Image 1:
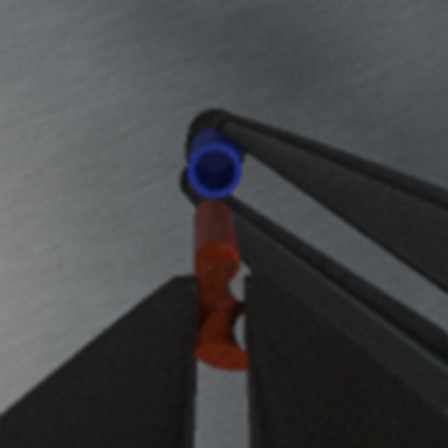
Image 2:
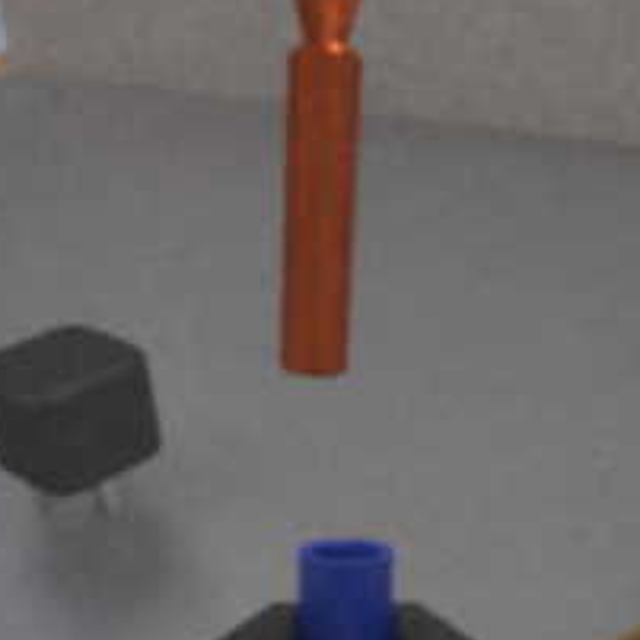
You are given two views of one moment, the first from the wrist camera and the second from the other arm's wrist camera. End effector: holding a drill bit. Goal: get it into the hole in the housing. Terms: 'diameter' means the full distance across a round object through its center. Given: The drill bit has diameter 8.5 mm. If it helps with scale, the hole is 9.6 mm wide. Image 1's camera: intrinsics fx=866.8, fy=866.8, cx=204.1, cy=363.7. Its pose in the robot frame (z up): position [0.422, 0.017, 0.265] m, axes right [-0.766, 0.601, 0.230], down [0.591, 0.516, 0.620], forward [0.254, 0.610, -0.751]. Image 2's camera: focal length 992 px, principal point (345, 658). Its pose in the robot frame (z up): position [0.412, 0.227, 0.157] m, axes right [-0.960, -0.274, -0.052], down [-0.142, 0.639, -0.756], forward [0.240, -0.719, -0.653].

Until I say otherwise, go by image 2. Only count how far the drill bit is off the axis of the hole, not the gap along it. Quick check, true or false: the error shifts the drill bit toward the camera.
True
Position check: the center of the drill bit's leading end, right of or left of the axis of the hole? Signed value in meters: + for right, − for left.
-0.0041
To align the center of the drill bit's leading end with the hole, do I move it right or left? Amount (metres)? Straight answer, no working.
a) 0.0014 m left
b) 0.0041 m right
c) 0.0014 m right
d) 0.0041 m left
b
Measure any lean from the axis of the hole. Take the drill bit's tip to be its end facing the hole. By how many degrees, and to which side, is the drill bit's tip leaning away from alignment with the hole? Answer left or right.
3 degrees, left
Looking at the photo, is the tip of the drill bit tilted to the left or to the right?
To the left.
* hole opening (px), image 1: (214, 171)
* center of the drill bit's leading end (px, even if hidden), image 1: (213, 217)
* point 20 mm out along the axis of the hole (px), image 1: (214, 192)
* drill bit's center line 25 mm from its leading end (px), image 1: (215, 250)
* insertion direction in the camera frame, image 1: [0.01, -0.44, 0.90]
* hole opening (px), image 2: (345, 550)
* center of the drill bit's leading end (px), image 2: (313, 374)
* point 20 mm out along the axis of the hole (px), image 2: (346, 397)
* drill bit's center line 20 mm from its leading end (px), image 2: (319, 196)
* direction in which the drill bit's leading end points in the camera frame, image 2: [-0.05, 0.93, 0.37]
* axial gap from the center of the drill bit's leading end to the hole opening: 0.0231 m
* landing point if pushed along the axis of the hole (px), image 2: (315, 555)
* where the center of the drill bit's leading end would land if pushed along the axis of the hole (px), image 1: (213, 190)
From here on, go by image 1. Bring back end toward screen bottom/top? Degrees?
Toward screen bottom, 2°
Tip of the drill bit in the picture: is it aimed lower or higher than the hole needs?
lower
